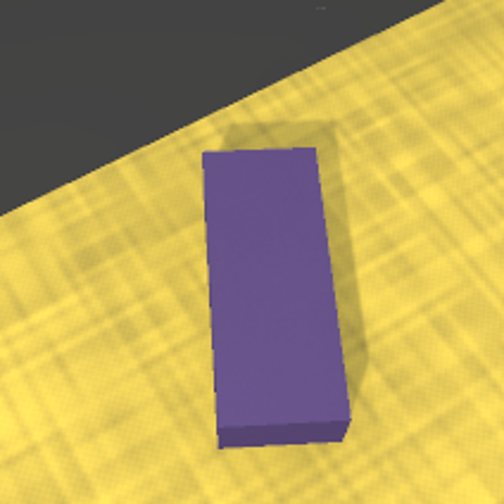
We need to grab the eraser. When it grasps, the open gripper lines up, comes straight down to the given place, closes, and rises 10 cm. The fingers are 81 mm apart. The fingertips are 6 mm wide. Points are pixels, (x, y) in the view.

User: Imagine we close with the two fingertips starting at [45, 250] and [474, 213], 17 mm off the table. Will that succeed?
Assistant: No
